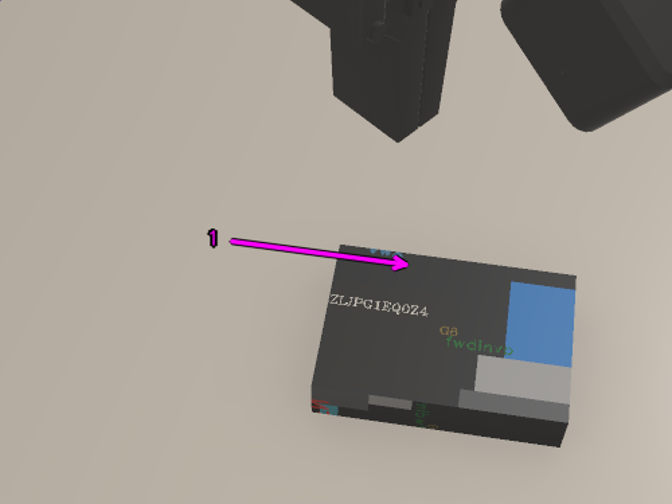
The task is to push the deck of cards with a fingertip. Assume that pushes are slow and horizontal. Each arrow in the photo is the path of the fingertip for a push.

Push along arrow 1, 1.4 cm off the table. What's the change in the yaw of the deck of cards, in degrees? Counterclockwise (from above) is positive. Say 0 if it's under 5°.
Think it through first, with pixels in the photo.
The push goes from (232, 241) to (405, 264).
In the photo, it goes mostly right.
The center of mass is at (446, 342). Projected to the push's height, it's at (447, 335).
The push's line passes above the center of mass.
Pushing right, above the center of mass, turns it clockwise.
Answer: -25
